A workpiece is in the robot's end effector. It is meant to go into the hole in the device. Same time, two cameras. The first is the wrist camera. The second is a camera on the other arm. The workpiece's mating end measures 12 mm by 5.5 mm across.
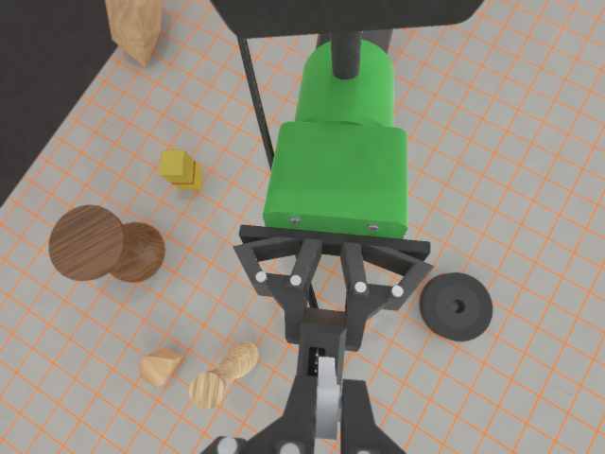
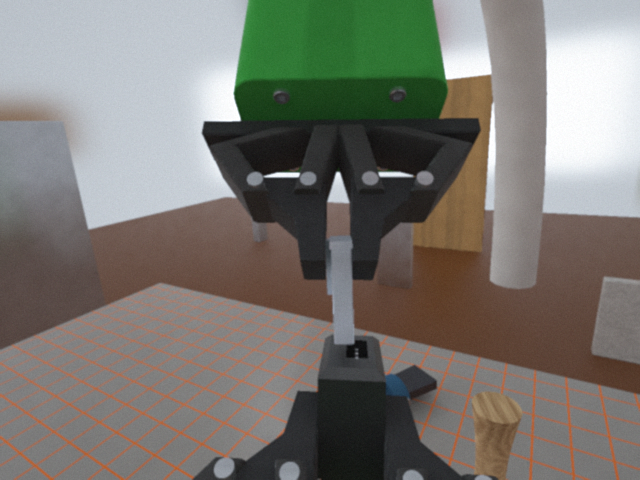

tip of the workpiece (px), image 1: [325, 373]
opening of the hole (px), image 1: [316, 364]
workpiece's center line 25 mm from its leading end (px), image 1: [326, 407]
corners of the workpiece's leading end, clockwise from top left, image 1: [318, 356], [334, 357], [332, 390], [317, 389]
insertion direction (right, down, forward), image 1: [0.10, 0.02, 0.99]
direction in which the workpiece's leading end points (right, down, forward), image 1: [0.06, 0.01, 1.00]
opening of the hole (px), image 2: [356, 348]
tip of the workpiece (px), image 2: [343, 336]
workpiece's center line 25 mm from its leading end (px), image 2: [340, 251]
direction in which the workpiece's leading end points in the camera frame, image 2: [0.04, 0.99, 0.13]
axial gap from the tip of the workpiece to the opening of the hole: 2.8 mm
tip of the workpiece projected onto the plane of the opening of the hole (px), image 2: [343, 345]
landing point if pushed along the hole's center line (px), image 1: [325, 370]
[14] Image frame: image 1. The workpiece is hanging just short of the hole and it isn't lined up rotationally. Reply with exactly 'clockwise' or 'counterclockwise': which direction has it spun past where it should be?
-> counterclockwise
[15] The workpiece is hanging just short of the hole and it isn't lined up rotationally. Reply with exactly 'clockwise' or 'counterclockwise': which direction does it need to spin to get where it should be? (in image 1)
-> clockwise
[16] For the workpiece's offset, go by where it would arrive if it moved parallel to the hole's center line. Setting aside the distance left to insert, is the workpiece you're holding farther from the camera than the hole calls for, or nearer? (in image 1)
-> Farther
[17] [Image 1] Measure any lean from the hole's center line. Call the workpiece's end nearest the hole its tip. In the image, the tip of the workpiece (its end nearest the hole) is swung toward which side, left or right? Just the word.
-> left
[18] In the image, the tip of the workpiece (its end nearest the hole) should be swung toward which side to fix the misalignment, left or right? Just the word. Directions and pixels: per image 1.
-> right
